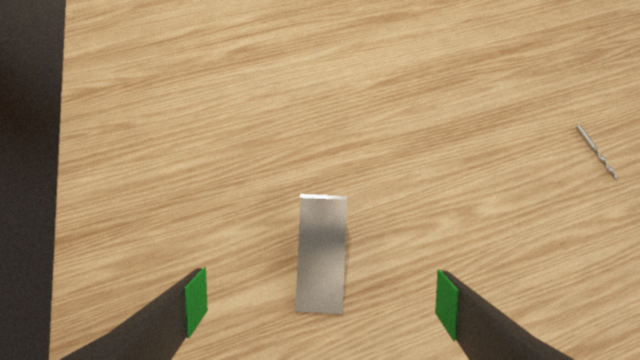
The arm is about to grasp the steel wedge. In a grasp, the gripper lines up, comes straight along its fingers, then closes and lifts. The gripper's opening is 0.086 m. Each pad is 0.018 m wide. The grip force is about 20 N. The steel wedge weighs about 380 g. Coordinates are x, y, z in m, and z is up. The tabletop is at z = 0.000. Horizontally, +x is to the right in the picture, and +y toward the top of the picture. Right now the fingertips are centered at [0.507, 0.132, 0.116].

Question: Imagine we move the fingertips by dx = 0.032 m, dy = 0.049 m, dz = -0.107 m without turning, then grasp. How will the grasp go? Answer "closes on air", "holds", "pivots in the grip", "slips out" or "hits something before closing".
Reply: hits something before closing

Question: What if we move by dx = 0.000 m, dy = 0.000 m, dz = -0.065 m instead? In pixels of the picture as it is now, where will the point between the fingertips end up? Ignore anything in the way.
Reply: [321, 308]

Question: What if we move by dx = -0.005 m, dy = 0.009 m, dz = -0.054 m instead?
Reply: [311, 288]

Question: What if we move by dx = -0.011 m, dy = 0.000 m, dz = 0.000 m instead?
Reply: [290, 290]

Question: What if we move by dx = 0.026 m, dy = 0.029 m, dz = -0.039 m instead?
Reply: [370, 243]

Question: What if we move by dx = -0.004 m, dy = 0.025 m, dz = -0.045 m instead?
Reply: [314, 254]

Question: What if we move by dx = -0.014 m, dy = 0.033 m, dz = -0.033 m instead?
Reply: [293, 233]

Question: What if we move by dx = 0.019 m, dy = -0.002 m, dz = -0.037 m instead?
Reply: [361, 306]
